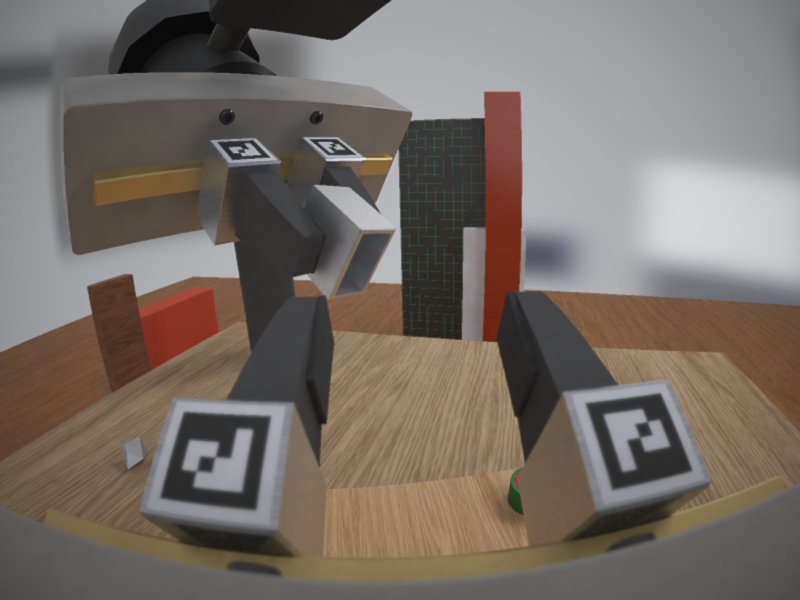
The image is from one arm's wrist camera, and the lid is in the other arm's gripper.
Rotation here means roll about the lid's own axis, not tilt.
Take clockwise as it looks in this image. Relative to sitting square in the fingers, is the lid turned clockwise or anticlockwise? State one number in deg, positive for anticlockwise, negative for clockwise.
-7
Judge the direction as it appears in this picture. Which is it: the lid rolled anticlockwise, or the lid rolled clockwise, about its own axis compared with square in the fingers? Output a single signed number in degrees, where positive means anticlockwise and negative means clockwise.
-7
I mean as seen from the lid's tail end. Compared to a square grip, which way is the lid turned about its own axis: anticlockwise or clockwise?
anticlockwise
